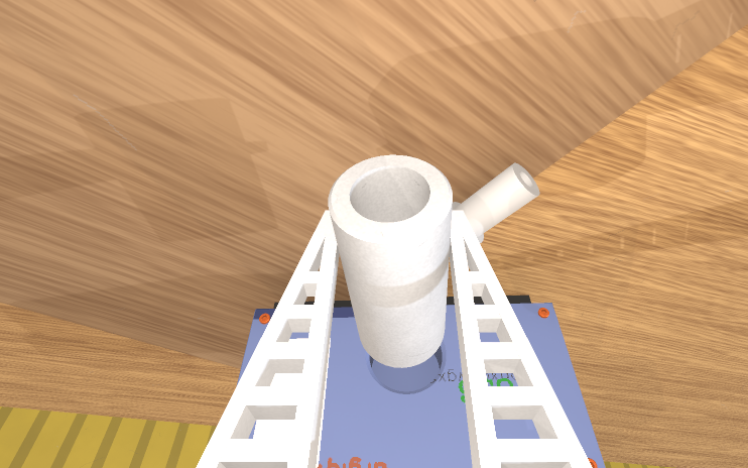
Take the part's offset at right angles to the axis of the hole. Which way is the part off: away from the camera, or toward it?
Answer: toward
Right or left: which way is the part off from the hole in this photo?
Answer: It's off to the left.
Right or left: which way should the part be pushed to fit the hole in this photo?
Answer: It should be pushed to the right.
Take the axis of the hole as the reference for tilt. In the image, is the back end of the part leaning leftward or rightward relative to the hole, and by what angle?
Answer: Leftward, 2°
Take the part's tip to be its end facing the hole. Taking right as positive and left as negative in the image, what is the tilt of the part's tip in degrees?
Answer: 2°
